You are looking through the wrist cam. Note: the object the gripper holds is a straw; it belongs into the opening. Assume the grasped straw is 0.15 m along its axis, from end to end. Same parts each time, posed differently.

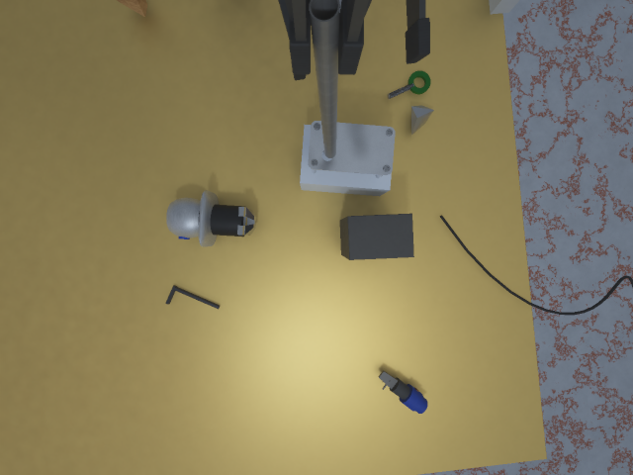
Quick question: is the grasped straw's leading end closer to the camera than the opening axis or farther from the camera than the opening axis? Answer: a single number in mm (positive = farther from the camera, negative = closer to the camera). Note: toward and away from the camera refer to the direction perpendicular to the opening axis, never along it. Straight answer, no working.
-1
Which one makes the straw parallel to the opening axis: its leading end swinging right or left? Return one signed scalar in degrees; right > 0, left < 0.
-5
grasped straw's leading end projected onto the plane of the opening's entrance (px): [329, 156]
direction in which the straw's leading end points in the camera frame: [0.06, 0.00, 1.00]

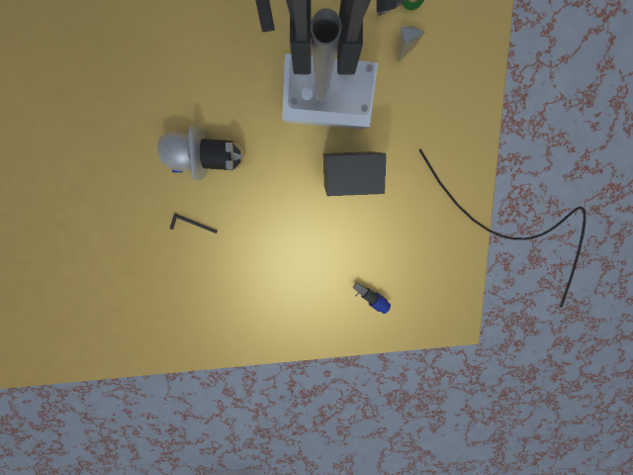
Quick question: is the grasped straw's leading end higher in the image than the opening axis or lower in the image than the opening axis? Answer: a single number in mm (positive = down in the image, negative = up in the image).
5
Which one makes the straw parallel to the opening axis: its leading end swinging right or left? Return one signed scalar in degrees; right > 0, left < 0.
-2
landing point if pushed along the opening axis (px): [320, 99]
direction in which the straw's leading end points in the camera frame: [0.01, -0.34, 0.94]

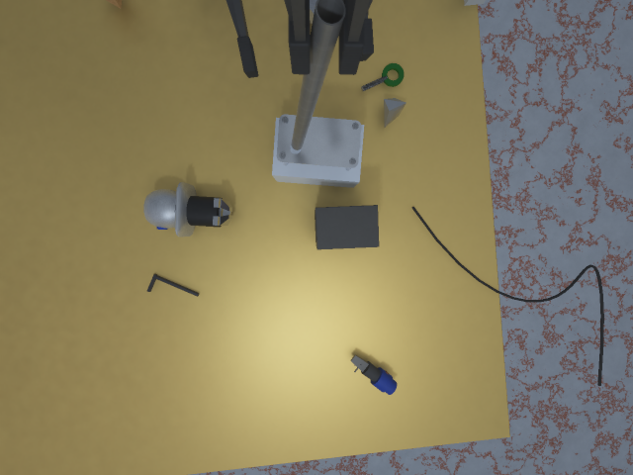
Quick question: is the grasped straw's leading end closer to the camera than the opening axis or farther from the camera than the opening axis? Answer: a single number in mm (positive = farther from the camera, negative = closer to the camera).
-3
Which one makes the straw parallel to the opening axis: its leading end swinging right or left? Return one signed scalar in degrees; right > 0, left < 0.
7
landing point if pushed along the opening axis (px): [298, 151]
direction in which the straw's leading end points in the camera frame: [-0.14, -0.05, 0.99]

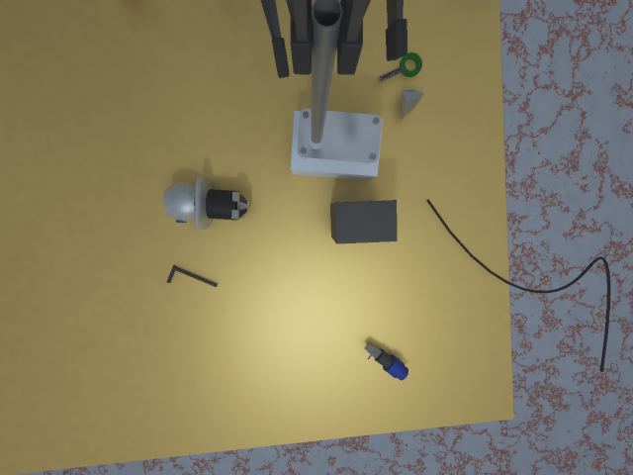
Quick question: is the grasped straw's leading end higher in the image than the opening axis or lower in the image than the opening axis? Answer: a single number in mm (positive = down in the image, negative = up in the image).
0
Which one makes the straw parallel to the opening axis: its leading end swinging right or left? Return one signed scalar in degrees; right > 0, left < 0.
0
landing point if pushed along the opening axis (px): [316, 143]
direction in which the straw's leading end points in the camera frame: [-0.02, -0.10, 1.00]
